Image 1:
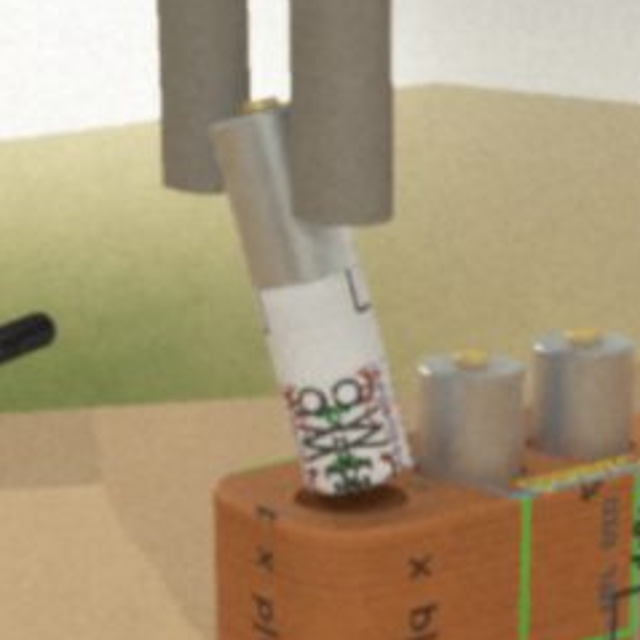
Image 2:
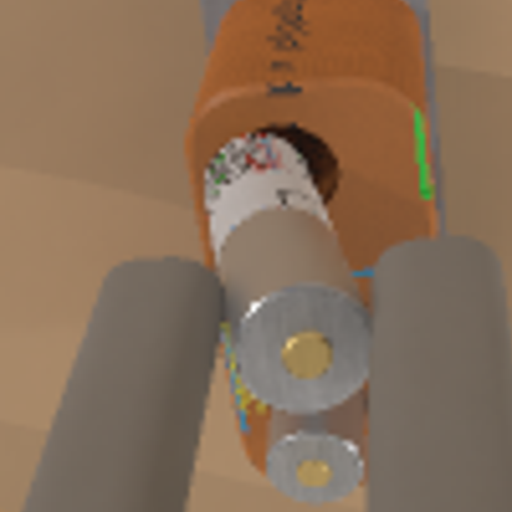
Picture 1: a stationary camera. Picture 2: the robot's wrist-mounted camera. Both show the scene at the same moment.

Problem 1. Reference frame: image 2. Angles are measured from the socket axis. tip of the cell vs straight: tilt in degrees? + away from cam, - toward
+12.3°

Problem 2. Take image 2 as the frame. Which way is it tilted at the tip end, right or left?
left

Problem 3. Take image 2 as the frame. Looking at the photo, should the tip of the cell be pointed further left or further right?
It should be pointed further right.

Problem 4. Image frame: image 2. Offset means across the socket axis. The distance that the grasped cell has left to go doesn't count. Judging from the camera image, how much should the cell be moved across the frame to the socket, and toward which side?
3.4 mm toward the right

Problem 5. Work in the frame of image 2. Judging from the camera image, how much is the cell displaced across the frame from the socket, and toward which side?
3.4 mm toward the left

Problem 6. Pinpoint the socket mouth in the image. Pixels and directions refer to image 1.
(351, 496)

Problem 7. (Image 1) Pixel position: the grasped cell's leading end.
(361, 476)

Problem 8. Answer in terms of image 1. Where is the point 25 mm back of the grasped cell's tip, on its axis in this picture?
(312, 296)

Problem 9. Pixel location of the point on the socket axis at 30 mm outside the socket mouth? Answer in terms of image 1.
(350, 278)

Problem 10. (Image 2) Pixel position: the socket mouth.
(283, 173)

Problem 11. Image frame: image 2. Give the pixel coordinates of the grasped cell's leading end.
(256, 184)

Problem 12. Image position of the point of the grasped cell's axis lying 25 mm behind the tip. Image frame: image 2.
(277, 255)

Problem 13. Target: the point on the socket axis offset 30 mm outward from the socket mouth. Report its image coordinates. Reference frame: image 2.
(265, 300)

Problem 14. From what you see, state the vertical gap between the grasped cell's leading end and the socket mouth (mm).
3.8

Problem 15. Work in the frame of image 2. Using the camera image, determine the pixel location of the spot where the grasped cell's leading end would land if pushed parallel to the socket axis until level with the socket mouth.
(259, 170)

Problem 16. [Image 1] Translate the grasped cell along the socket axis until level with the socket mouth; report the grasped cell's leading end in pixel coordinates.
(361, 504)

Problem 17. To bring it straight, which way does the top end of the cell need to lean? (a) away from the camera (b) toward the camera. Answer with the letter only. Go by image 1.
b

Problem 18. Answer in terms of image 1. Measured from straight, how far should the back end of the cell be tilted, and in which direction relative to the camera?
4.0°, toward the camera
